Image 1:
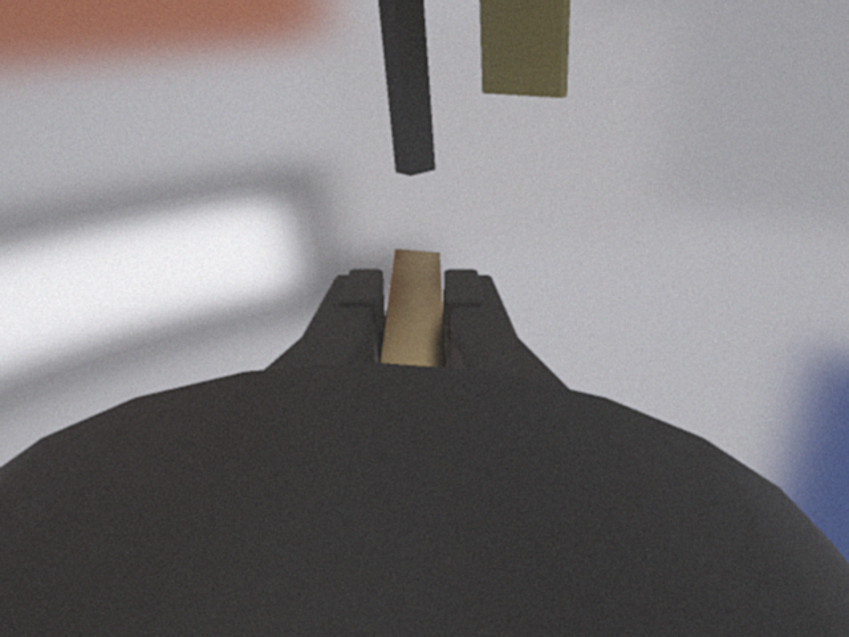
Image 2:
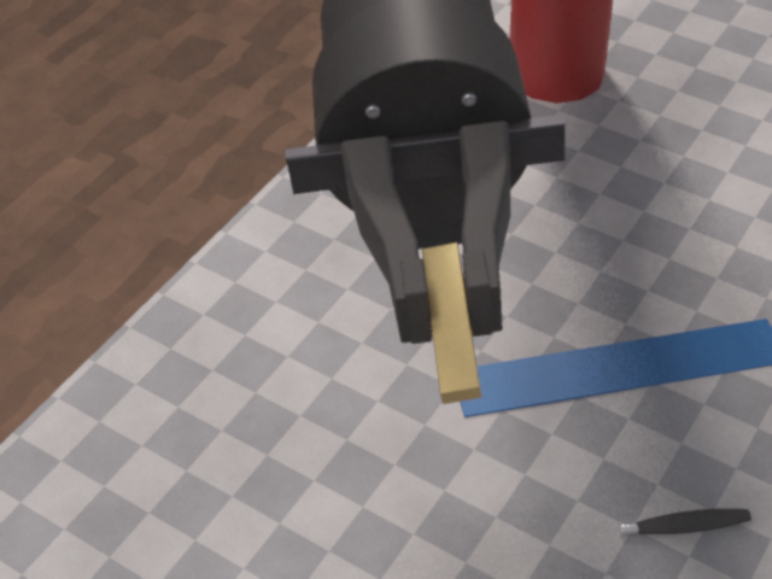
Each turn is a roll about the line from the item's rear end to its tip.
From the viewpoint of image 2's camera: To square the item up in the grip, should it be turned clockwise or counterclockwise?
Clockwise

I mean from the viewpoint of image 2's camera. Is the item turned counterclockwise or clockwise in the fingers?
Counterclockwise

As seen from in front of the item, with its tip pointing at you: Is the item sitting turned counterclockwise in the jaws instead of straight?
Yes
